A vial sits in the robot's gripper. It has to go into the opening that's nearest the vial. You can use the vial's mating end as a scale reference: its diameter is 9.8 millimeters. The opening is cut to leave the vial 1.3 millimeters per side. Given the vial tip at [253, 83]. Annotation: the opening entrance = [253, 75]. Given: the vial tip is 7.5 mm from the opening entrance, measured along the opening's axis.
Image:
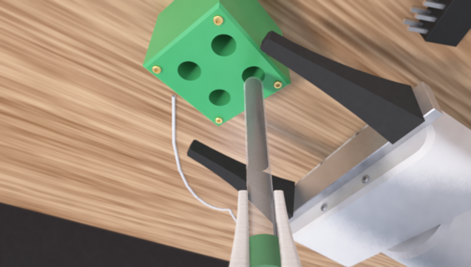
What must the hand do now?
It's lined up and straight, so push it straight in.
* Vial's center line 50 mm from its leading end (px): [258, 160]
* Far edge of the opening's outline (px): [254, 85]
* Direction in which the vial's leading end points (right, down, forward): [0.00, -0.75, 0.67]
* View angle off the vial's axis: 39 degrees
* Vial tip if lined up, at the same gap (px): [254, 84]
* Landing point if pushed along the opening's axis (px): [252, 74]
